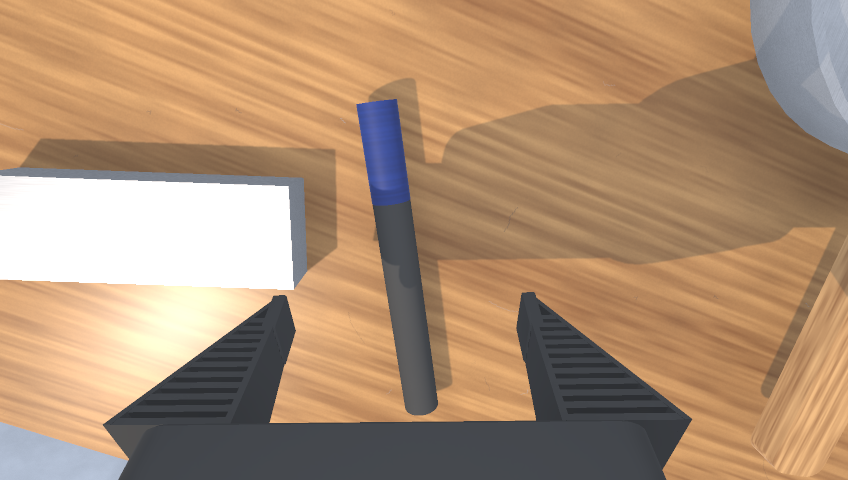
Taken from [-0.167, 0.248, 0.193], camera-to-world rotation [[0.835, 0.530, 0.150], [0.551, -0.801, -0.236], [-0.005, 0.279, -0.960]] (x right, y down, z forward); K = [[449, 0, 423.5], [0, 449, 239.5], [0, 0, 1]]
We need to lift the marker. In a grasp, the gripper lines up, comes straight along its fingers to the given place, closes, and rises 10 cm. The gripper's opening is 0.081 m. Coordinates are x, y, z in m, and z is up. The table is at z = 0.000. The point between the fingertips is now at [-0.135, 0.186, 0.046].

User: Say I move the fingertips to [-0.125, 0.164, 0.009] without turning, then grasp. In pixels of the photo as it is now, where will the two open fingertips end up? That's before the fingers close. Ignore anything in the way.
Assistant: [311, 326] and [491, 324]

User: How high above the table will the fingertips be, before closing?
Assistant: 0.009 m

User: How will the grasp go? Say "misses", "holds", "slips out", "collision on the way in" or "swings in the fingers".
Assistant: holds

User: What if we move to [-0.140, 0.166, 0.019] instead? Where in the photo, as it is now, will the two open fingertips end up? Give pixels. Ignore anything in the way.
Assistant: [277, 317] and [468, 314]

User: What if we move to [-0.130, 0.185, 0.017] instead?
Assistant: [321, 293] and [513, 290]

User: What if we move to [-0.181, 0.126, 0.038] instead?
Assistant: [121, 362] and [328, 360]

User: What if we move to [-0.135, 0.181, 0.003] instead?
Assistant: [313, 280] and [493, 277]

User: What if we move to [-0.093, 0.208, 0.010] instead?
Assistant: [424, 288] and [609, 285]

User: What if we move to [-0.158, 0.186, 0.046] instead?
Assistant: [236, 281] and [467, 278]
